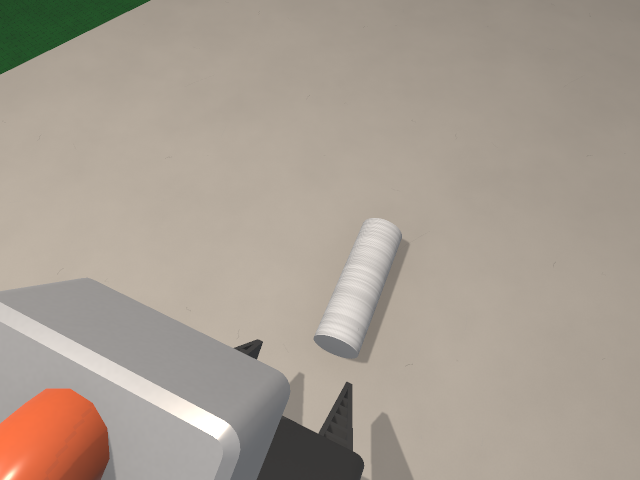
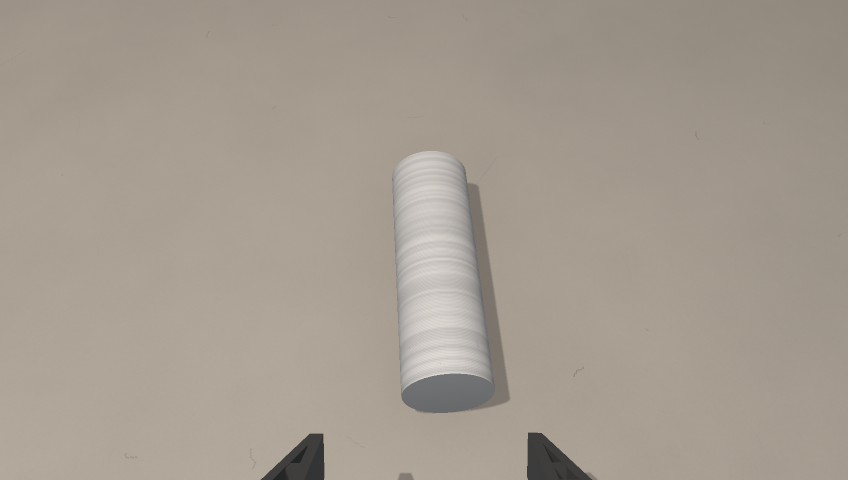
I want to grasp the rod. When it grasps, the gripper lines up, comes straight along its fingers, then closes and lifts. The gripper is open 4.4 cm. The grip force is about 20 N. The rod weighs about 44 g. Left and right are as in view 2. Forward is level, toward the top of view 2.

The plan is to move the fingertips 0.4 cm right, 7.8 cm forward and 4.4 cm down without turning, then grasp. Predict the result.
It's held firmly, and lifts cleanly.

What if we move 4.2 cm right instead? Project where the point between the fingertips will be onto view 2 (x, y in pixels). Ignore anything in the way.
(618, 454)

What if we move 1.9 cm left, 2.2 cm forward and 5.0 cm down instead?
(363, 439)

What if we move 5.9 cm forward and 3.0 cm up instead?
(425, 161)

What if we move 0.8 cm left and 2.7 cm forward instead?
(393, 344)

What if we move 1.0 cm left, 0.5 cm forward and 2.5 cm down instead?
(386, 468)

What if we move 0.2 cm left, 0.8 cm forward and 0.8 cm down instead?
(417, 431)
